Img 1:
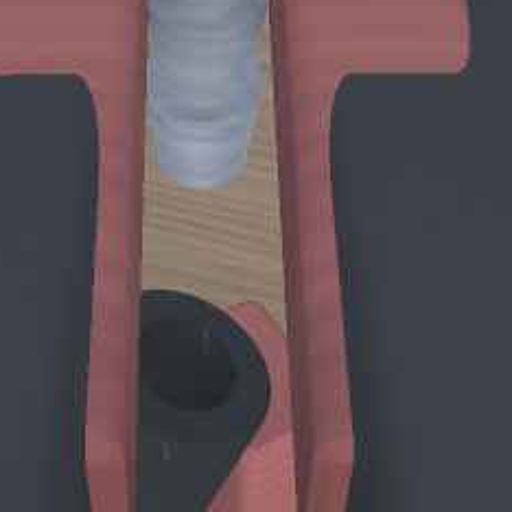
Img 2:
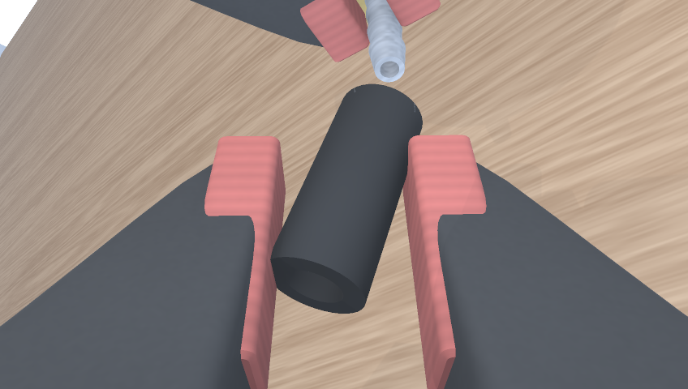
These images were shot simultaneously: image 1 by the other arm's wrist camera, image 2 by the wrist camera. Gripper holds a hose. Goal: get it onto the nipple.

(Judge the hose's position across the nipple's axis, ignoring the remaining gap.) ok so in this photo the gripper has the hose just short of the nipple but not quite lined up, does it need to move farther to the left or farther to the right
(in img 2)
farther to the right
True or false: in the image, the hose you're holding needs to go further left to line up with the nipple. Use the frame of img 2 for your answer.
False
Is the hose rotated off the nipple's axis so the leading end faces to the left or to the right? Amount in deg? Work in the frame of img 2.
right, 19.5°
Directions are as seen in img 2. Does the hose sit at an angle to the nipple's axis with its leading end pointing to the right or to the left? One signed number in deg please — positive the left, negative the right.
-19.5
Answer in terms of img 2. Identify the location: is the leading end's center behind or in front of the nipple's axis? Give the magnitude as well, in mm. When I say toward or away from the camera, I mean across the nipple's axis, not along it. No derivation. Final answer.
in front, 2.7 mm
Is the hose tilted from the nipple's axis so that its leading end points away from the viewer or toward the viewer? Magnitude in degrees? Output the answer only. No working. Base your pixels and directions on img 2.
toward, 3.6°
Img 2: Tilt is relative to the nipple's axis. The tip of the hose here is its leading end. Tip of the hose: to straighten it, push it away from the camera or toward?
Away
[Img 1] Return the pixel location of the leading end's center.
[184, 363]
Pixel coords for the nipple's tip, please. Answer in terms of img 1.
[201, 154]
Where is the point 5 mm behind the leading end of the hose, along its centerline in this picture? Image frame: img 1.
[154, 414]
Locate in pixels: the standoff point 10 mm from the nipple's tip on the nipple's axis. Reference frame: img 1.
[197, 274]
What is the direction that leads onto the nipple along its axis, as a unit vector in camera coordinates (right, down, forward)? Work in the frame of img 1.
[0.01, -0.77, -0.64]
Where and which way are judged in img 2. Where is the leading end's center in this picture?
[381, 115]
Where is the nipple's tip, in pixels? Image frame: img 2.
[389, 69]
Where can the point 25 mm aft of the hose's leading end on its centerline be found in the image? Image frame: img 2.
[315, 283]
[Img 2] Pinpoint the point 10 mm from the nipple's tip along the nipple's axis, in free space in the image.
[394, 110]
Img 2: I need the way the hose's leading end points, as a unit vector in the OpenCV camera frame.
[0.31, -0.76, 0.57]
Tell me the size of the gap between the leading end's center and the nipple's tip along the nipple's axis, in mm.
14.0 mm
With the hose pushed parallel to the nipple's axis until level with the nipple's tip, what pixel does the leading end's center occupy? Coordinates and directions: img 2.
[375, 56]
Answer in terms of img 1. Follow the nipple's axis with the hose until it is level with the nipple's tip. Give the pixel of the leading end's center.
[188, 200]
